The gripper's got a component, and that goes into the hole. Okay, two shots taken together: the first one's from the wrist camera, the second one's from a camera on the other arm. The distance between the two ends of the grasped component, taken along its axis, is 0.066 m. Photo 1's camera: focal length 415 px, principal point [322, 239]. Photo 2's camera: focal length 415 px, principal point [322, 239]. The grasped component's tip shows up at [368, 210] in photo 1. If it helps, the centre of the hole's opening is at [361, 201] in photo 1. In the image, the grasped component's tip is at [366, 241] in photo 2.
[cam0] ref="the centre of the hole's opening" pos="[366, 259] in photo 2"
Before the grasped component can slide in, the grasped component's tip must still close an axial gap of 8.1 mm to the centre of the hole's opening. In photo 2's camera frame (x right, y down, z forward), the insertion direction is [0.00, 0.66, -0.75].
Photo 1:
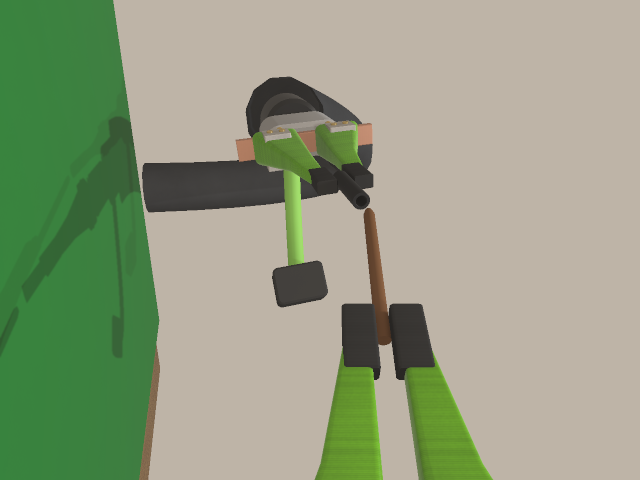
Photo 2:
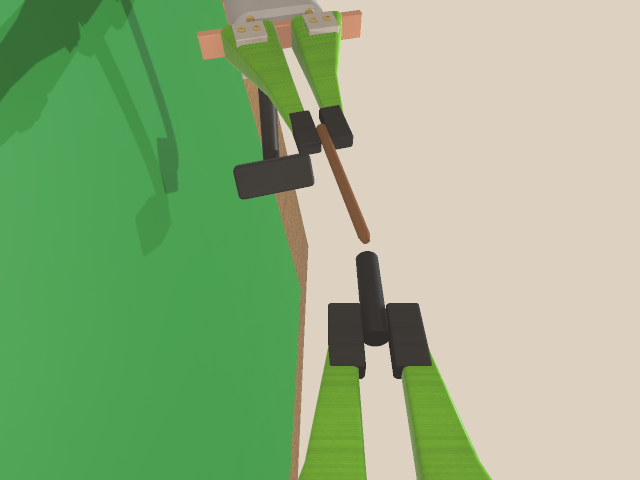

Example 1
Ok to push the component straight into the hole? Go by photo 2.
Not yet. Tilt the component's rear end 13 degrees right and 17 degrees away from the camera, pivoting on its tip. Move the component 1 mm left and 1 mm away from the camera. Then guide it straight in.
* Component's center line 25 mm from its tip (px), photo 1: [373, 250]
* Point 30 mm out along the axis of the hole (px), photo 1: [386, 228]
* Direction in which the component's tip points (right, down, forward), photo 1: [0.01, -0.66, 0.75]
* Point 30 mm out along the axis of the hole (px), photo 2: [361, 209]
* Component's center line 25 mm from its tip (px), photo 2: [347, 192]
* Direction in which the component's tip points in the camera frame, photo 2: [0.26, 0.80, -0.55]
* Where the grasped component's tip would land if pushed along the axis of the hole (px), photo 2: [368, 256]
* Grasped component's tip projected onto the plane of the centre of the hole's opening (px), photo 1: [362, 203]
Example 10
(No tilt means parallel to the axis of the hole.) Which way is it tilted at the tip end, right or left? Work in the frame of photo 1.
right
